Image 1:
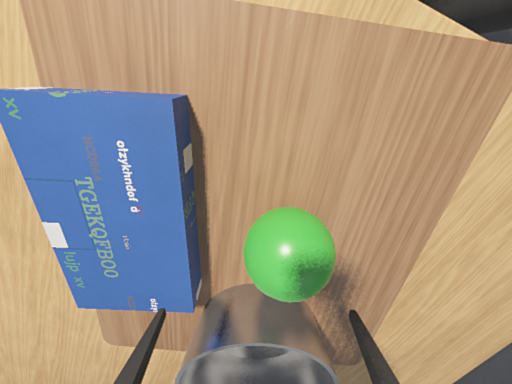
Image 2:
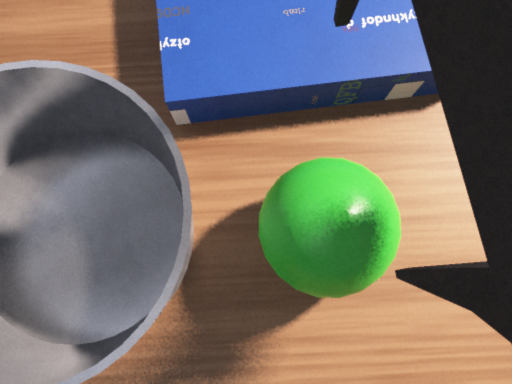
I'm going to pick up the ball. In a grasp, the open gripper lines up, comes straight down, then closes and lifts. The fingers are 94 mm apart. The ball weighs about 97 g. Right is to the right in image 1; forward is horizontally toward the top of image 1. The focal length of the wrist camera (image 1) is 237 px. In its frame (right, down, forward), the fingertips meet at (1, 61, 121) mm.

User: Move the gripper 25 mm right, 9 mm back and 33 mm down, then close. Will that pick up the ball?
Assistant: No.

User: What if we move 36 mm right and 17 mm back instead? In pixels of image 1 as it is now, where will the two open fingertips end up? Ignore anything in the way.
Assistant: (236, 332) and (410, 334)

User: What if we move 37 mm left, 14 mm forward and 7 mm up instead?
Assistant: (75, 303) and (278, 304)
